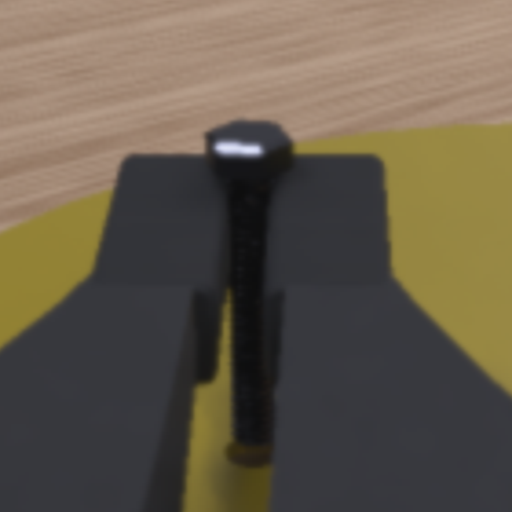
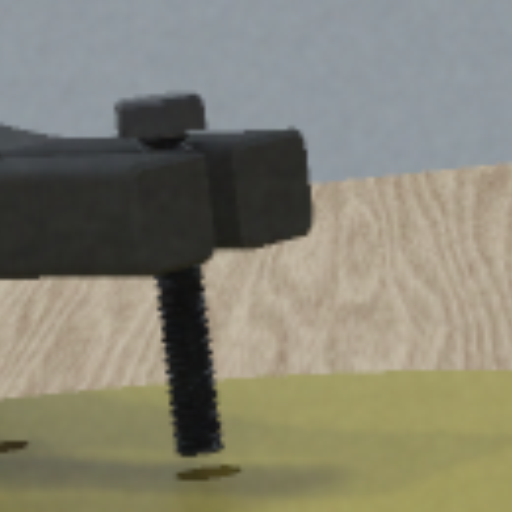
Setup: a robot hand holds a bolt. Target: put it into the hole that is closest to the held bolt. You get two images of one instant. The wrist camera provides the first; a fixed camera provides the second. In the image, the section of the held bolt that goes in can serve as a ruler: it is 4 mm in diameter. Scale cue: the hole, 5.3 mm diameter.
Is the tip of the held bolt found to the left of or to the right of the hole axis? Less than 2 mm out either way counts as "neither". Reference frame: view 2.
neither
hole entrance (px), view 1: [255, 451]
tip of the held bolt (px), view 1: [255, 437]
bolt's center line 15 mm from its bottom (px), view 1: [251, 273]
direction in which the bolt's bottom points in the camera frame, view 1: [0.00, 0.92, 0.40]
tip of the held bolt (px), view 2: [199, 451]
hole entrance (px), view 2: [208, 473]
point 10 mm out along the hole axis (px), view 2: [192, 344]
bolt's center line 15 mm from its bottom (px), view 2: [176, 256]
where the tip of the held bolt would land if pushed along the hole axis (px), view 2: [202, 472]
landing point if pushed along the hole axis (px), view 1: [255, 455]
